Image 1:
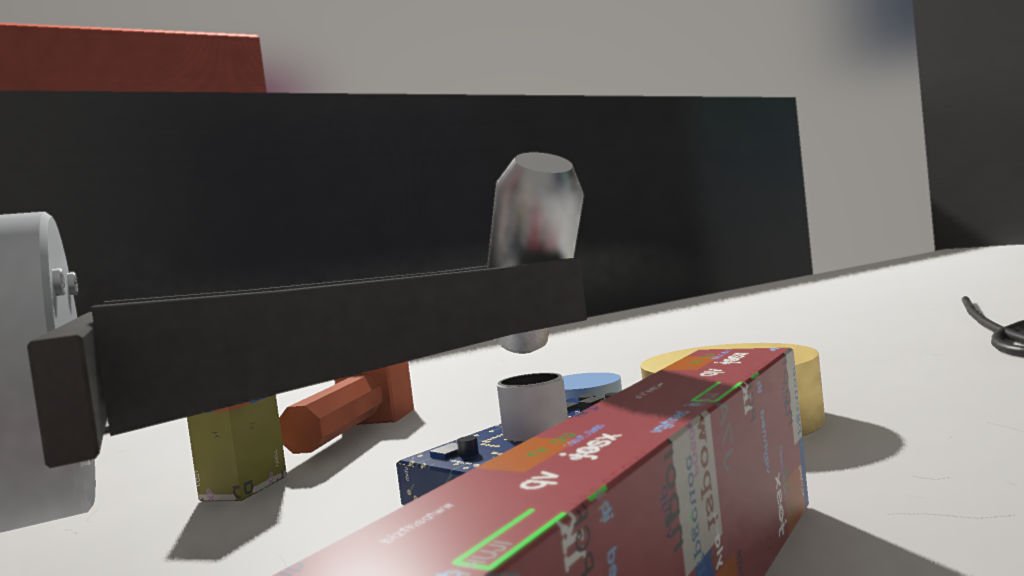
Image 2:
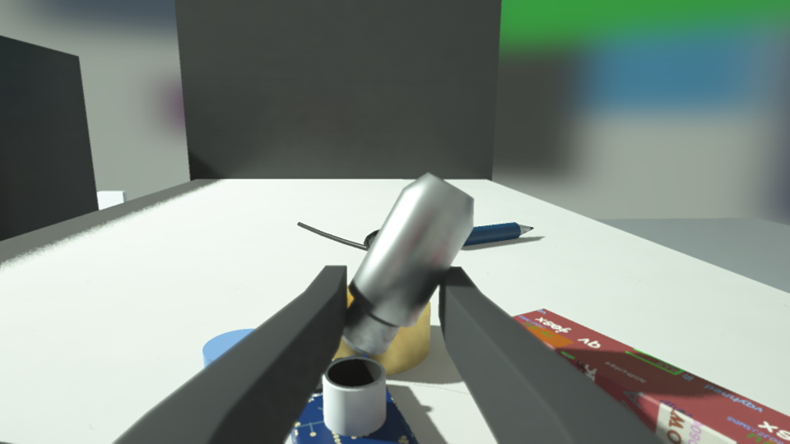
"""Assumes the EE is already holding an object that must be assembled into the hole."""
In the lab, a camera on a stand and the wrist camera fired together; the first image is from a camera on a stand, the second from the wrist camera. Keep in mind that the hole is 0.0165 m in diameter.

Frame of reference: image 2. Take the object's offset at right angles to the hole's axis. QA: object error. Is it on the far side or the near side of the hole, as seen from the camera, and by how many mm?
Near side, 3 mm
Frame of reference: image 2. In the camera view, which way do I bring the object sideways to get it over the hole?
To the left
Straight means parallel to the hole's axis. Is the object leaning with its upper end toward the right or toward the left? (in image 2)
Its upper end is leaning toward the right.
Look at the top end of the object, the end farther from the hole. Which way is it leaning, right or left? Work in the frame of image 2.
Right
